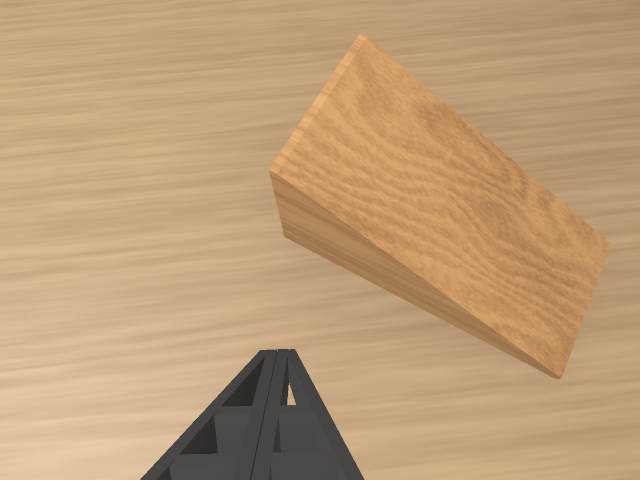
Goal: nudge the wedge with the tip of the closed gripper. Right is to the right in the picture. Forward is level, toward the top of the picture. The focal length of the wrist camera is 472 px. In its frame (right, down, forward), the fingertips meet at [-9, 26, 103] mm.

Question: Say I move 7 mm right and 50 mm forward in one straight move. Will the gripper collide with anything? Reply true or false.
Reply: true

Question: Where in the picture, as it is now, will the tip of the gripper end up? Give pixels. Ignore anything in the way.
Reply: [310, 158]

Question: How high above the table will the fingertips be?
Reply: 20 mm

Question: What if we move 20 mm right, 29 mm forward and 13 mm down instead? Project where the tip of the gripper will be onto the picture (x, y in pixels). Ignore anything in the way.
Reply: [361, 256]
